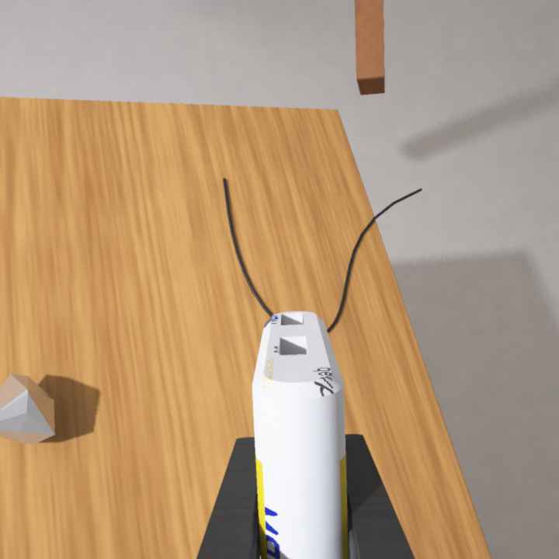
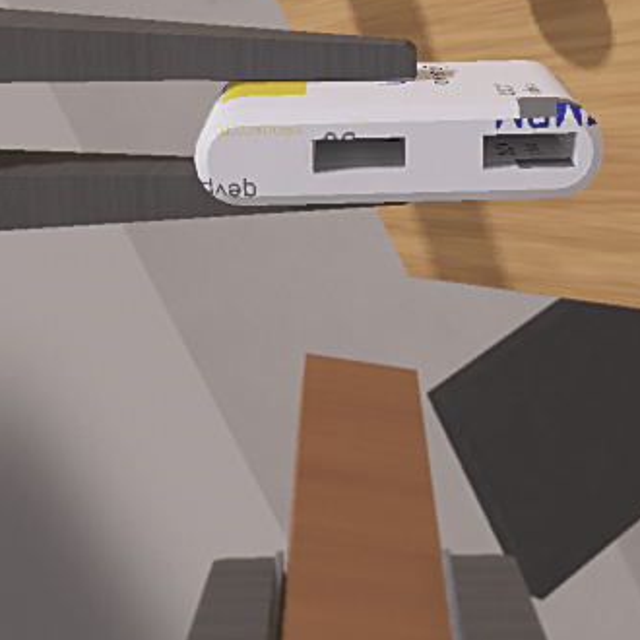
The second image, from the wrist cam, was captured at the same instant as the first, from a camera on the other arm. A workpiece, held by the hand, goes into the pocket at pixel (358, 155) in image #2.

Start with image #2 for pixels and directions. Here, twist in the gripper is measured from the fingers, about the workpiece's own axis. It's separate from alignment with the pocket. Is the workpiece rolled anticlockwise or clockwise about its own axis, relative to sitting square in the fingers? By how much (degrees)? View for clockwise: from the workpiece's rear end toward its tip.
clockwise, 10 deg
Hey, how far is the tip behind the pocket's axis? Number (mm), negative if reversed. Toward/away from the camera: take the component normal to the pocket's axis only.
18
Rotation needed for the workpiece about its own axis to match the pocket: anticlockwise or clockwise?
anticlockwise
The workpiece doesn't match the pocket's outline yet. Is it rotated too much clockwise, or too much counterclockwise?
It's rotated too much clockwise.
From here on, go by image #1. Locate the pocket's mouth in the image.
(293, 345)
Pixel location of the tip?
(371, 87)
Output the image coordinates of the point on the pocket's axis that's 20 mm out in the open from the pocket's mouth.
(289, 252)
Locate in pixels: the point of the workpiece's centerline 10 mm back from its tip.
(370, 34)
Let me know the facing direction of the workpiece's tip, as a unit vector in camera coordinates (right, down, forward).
[0.04, 0.99, 0.13]
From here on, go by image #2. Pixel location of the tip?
(358, 378)
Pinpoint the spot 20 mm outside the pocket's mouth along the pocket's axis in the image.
(360, 186)
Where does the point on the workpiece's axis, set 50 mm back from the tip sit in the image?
(363, 584)
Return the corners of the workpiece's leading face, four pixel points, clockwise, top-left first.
(305, 352), (417, 369), (410, 405), (300, 388)
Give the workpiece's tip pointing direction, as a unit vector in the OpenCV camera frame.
[0.04, -0.25, 0.97]
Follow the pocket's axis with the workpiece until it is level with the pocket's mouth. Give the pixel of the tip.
(355, 257)
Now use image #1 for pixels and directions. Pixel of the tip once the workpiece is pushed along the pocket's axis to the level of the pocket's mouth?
(376, 343)
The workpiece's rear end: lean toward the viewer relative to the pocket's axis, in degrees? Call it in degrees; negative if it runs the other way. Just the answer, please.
0
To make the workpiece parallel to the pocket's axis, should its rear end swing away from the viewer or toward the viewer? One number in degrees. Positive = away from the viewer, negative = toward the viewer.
0
